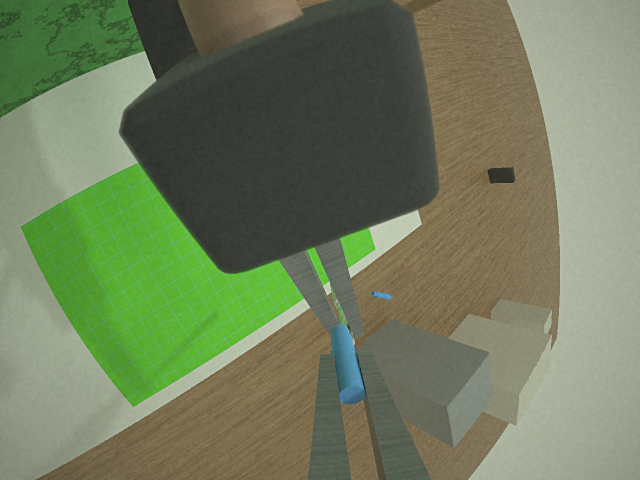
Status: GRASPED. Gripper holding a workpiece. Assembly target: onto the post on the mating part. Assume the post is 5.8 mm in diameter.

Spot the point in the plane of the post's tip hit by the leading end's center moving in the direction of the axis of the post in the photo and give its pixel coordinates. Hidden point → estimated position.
(339, 331)
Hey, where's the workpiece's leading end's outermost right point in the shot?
(348, 329)
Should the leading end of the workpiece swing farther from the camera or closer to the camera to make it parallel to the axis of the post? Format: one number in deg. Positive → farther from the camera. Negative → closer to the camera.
1.0
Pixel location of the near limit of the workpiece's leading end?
(337, 324)
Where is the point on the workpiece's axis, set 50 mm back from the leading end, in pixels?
(351, 390)
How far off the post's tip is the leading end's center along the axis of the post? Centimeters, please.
0.02 cm
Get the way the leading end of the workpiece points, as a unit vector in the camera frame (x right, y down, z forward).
[-0.05, -0.28, 0.96]
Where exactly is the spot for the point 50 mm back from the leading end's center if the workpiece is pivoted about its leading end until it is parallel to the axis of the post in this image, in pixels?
(351, 389)
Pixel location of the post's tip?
(350, 343)
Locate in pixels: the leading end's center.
(339, 331)
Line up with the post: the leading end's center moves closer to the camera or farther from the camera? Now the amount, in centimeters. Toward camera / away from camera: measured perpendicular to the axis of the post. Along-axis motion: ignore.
farther, 0.98 cm
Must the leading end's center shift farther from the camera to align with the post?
yes
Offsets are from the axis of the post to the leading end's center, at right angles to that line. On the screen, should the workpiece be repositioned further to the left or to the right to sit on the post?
It should be repositioned further to the right.
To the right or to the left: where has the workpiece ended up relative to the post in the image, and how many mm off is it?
To the left, 4.5 mm
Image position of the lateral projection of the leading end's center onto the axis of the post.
(350, 343)
